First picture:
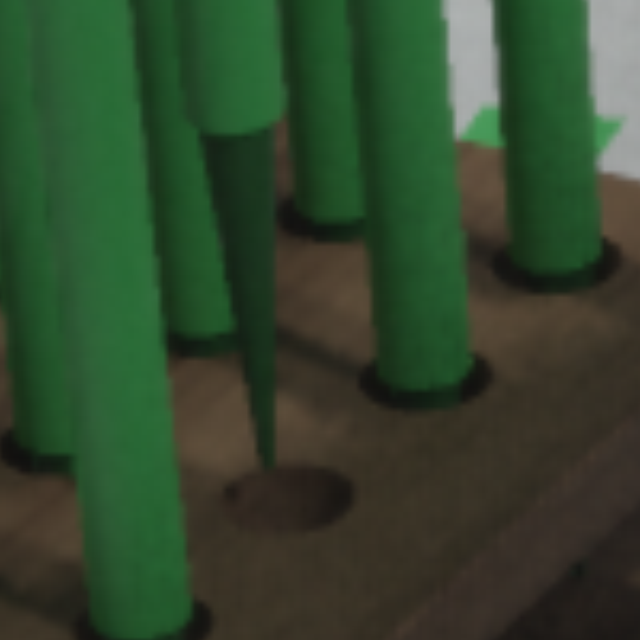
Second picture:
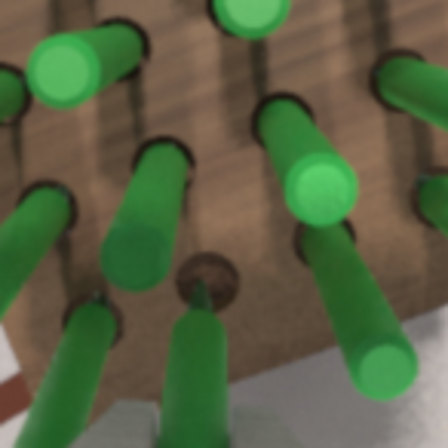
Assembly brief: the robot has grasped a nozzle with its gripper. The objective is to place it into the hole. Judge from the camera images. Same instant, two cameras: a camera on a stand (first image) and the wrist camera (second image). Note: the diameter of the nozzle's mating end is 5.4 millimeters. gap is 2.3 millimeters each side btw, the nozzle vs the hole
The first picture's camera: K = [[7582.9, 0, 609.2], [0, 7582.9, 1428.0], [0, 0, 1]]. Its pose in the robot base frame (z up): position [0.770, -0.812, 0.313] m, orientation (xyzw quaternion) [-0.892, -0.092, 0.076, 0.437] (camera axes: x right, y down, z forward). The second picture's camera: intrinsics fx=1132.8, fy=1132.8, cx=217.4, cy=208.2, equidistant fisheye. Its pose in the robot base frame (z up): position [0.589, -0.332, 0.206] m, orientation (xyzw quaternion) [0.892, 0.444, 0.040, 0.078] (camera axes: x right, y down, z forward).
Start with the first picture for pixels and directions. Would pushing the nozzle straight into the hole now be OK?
Yes. It's lined up and straight, so guide it straight in.
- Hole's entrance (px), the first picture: (287, 499)
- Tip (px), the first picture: (267, 465)
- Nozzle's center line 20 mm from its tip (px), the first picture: (244, 219)
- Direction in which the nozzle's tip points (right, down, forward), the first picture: [0.05, 0.79, 0.61]
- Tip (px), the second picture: (201, 282)
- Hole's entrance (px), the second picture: (207, 282)
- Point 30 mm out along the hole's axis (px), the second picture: (206, 337)
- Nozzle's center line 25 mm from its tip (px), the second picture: (198, 328)
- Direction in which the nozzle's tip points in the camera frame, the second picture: [0.00, -0.18, 0.98]
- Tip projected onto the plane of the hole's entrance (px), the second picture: (201, 278)
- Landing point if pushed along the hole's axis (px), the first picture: (270, 500)
